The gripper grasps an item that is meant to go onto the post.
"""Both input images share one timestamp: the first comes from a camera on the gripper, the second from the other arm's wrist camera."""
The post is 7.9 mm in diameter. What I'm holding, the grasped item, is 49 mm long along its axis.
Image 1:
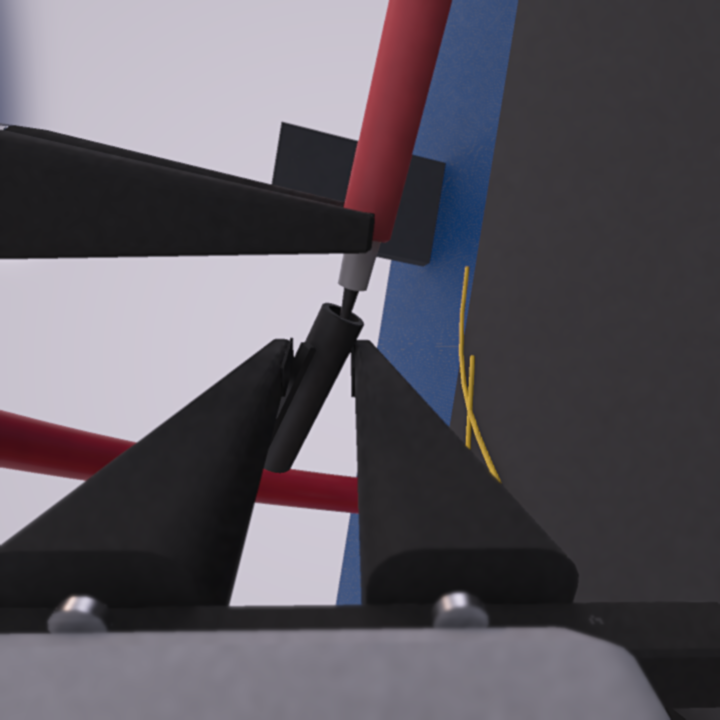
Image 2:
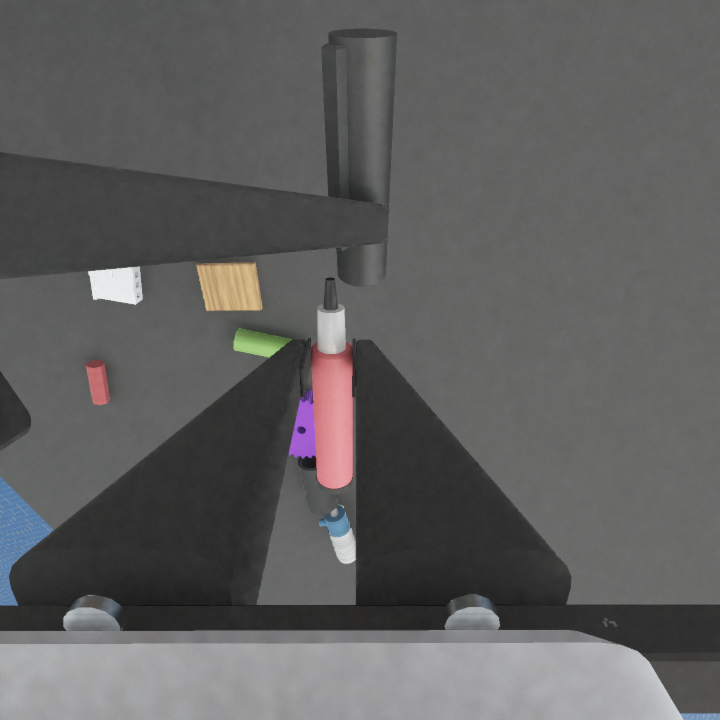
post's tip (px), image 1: [344, 317]
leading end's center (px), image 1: [343, 313]
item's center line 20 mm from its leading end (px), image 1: [312, 377]
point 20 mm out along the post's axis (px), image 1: [327, 390]
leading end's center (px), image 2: [361, 273]
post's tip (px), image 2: [330, 278]
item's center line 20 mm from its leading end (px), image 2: [362, 195]
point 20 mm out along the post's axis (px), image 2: [328, 195]
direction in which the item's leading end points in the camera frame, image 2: [0.00, 0.73, 0.68]
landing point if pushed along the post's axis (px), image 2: [361, 279]
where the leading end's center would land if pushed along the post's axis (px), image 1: [345, 308]

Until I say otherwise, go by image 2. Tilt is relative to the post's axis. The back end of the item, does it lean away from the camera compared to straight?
No

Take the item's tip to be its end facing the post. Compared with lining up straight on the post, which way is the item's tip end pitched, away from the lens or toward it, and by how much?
Away from the lens, 12°
